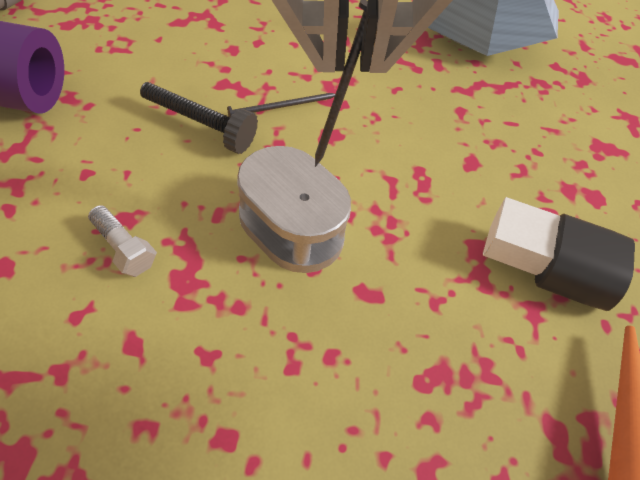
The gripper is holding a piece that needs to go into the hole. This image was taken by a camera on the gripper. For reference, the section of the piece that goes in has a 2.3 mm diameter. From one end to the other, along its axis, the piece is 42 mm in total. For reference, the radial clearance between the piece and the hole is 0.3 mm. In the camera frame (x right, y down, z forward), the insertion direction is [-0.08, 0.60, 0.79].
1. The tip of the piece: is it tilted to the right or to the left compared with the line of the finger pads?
Left
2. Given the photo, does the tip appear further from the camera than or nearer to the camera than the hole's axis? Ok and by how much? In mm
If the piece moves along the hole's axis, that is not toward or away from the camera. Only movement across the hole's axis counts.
Further, 0.3 mm
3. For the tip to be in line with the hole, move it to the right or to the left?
Left
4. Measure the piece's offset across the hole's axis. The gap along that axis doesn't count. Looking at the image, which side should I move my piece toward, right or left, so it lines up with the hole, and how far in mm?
Left, 2.0 mm
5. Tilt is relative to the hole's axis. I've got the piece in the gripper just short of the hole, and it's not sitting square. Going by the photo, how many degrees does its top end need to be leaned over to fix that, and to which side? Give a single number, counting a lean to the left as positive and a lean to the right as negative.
11°
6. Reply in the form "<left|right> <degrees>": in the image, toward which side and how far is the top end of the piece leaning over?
right 11
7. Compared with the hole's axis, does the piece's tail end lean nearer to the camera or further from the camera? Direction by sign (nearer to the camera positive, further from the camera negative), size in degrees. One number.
-14
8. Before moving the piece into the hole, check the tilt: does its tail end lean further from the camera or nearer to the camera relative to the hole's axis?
Further
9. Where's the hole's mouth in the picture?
(304, 197)
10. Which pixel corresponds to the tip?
(315, 166)
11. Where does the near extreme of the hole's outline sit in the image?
(304, 200)
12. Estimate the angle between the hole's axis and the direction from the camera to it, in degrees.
41 degrees
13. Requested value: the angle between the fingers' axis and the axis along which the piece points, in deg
40 degrees
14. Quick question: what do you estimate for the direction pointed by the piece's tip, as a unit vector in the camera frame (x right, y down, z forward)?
[-0.28, 0.74, 0.61]
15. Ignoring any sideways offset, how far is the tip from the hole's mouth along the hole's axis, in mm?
12.0 mm
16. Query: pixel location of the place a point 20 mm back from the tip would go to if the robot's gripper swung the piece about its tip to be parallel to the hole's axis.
(322, 105)
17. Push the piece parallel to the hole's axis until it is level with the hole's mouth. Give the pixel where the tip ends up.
(311, 197)
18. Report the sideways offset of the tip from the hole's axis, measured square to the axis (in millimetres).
2.0 mm
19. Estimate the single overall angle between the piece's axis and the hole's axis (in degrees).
18 degrees
